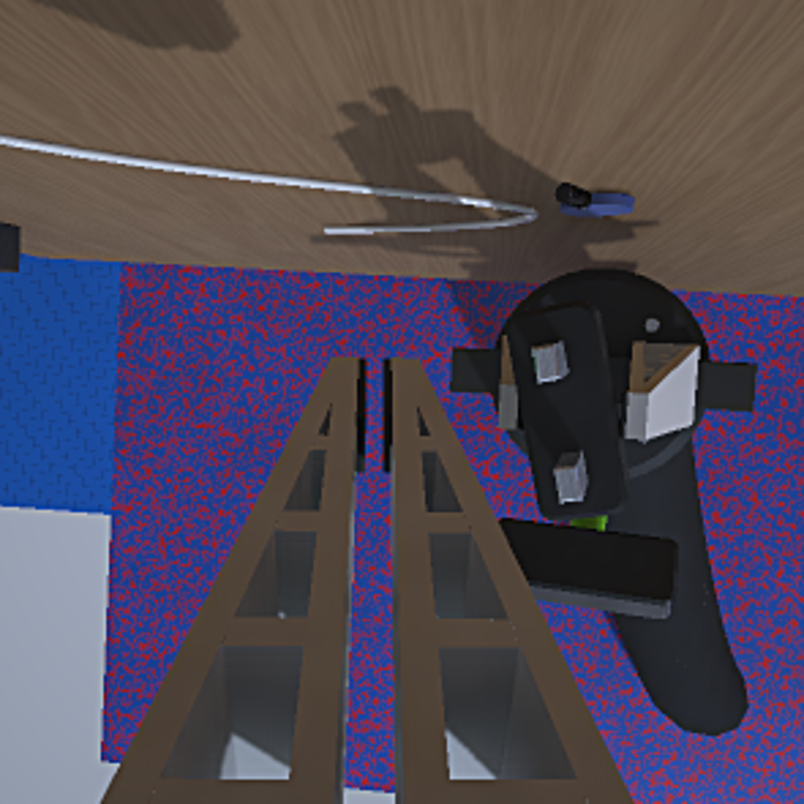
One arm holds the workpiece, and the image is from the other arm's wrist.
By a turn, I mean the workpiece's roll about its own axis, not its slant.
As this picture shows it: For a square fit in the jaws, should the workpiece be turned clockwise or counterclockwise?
Clockwise
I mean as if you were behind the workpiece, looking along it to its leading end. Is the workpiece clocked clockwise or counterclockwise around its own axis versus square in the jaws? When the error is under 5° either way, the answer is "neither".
Clockwise
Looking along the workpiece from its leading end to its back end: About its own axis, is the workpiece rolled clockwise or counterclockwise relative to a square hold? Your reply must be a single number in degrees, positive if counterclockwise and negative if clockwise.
14
